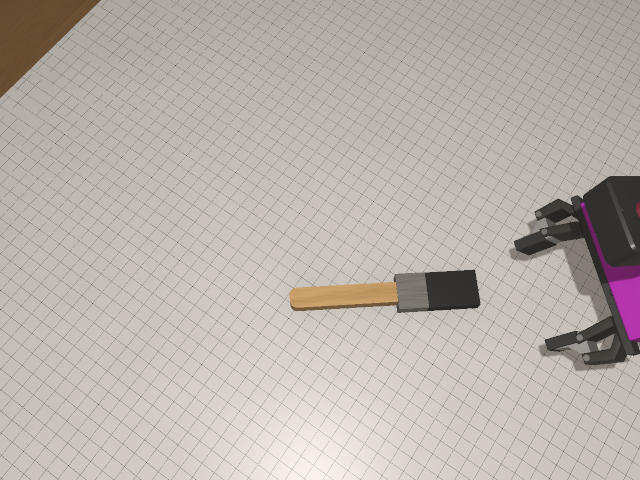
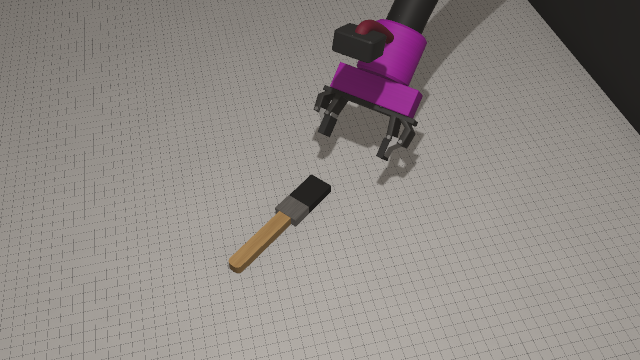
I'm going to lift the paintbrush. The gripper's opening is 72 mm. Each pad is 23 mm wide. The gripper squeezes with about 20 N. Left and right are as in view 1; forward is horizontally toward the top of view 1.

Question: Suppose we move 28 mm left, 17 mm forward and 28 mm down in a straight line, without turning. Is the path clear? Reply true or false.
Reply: true
